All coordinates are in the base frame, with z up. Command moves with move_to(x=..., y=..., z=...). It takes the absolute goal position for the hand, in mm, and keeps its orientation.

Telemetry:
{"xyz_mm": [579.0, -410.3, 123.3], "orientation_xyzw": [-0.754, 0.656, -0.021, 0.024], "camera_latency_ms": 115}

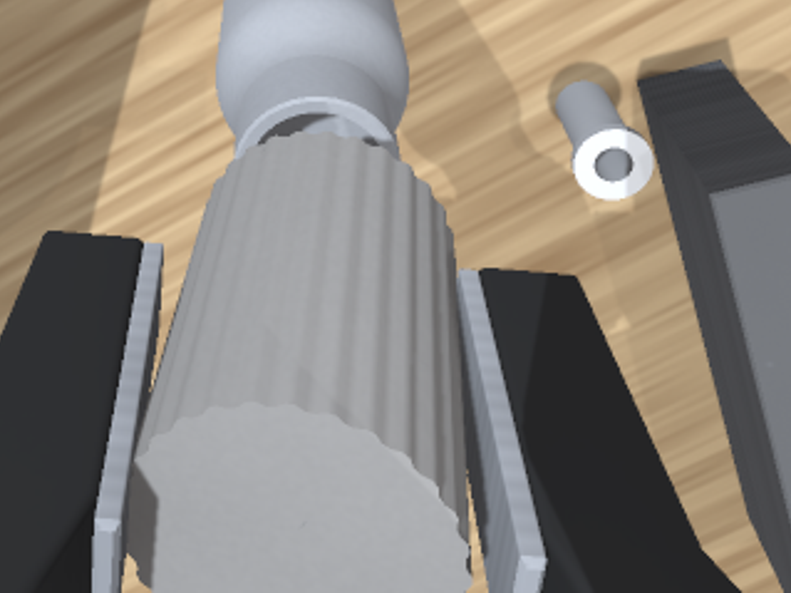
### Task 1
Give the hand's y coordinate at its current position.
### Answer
-410.3
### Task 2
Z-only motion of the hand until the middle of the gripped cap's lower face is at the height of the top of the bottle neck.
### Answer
move_to(x=579.0, y=-410.3, z=112.2)
